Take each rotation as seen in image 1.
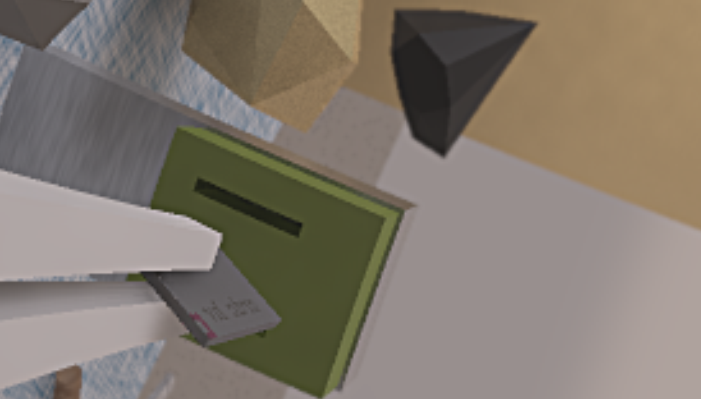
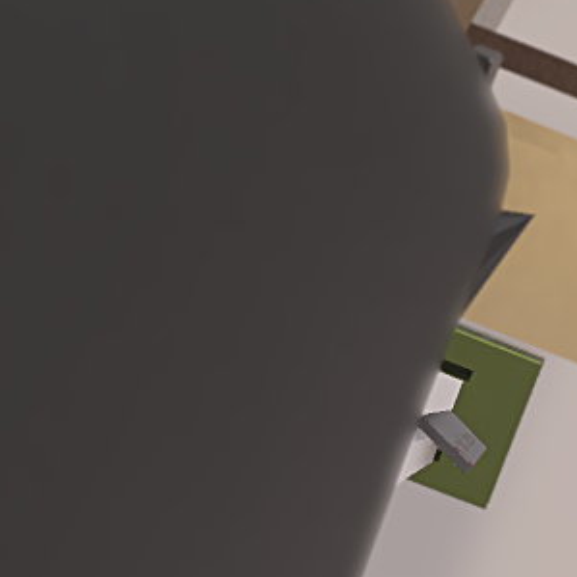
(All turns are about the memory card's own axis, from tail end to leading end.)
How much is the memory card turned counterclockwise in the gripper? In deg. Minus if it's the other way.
-24.0
